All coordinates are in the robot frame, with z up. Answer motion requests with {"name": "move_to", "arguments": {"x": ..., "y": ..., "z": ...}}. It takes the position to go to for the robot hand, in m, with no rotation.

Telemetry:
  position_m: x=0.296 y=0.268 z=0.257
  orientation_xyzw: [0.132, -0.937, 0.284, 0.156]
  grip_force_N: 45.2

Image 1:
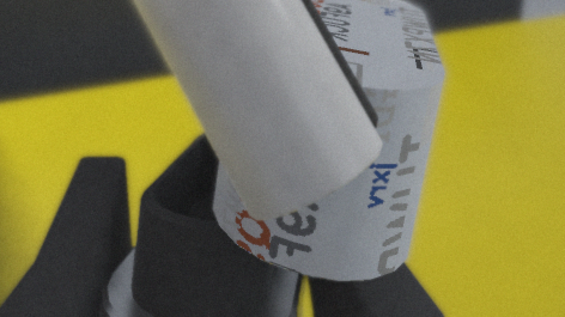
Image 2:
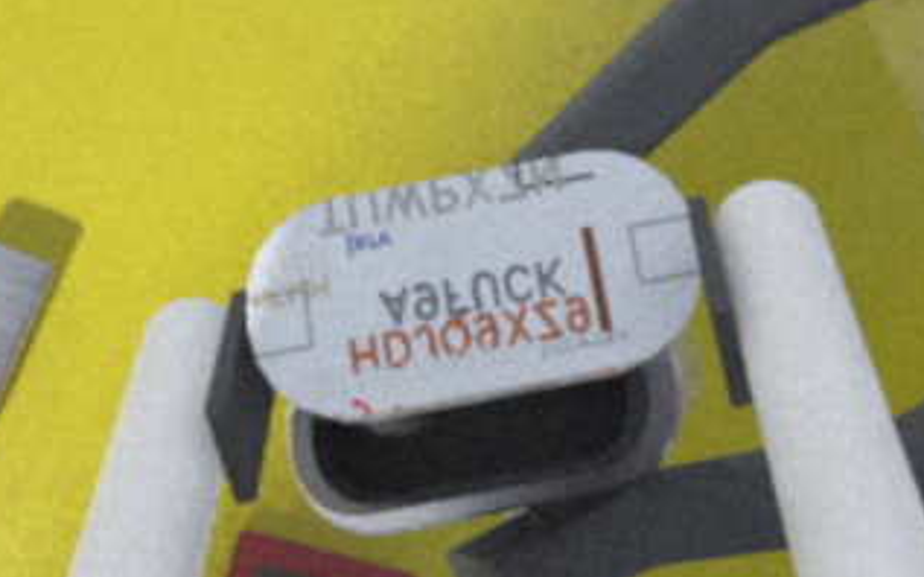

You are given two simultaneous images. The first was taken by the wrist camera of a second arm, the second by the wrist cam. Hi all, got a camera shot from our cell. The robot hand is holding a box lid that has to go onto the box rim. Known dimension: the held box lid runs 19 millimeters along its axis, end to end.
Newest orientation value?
[0.132, -0.937, 0.284, 0.156]
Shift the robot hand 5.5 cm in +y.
{"name": "move_to", "arguments": {"x": 0.296, "y": 0.323, "z": 0.257}}
